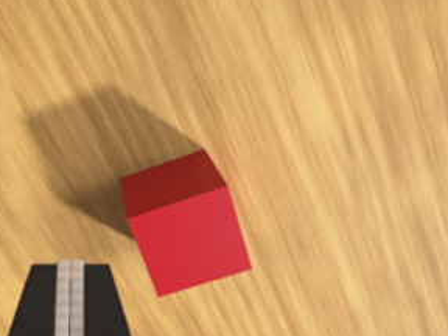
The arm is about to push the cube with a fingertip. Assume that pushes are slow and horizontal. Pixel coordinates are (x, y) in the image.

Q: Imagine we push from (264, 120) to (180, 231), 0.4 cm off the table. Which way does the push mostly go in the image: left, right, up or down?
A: down

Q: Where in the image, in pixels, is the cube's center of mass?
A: (182, 220)

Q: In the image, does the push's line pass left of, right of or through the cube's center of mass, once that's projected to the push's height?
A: Right of it

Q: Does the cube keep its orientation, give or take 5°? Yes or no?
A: No
